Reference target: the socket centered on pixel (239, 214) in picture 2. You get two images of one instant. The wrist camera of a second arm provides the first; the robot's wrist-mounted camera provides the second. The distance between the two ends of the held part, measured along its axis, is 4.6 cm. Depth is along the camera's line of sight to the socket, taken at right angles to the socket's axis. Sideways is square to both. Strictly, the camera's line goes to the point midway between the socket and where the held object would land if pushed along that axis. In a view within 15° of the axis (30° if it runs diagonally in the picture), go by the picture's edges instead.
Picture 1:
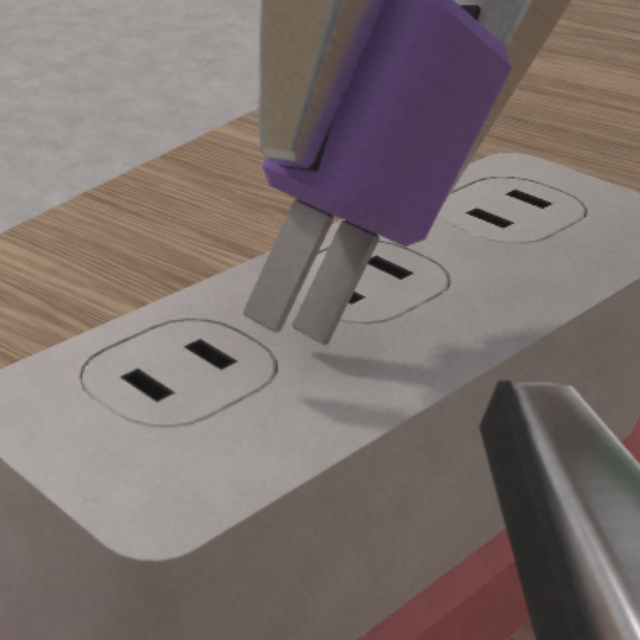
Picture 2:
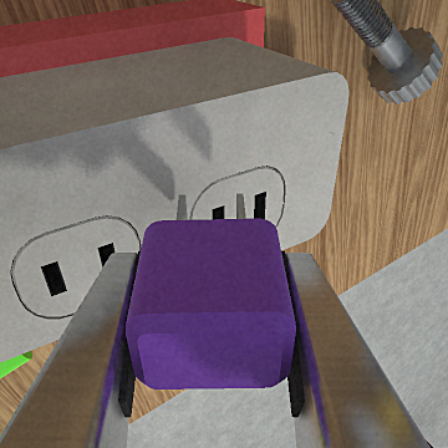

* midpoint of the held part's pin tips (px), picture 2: (211, 205)
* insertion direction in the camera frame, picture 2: [-0.51, -0.56, 0.65]
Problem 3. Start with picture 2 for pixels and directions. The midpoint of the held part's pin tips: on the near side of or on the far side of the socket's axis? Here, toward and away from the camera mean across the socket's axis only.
near side
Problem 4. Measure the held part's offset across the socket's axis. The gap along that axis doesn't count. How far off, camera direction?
15.0 mm too close to the camera.
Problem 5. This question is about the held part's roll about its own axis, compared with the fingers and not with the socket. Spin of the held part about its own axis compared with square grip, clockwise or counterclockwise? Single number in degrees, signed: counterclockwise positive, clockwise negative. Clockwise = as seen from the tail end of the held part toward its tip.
1
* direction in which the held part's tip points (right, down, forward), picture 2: [0.00, -0.66, 0.75]
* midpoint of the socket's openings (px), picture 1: (179, 369)
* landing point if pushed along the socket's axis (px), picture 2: (197, 194)
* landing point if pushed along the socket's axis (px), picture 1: (281, 367)
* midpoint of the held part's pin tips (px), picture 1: (285, 330)
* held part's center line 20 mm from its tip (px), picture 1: (347, 199)
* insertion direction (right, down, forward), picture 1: [0.00, 0.76, 0.65]
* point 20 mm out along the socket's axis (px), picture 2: (287, 252)
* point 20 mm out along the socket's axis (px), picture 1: (183, 246)
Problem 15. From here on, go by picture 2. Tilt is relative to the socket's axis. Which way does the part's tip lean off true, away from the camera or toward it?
Away
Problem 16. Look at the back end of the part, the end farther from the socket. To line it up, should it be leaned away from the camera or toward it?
Away
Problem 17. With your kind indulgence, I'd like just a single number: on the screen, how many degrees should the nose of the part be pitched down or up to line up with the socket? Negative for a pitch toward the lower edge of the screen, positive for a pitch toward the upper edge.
-22°
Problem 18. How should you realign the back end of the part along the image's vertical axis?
Tilt it up
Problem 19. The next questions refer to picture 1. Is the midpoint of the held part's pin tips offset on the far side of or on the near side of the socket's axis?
far side
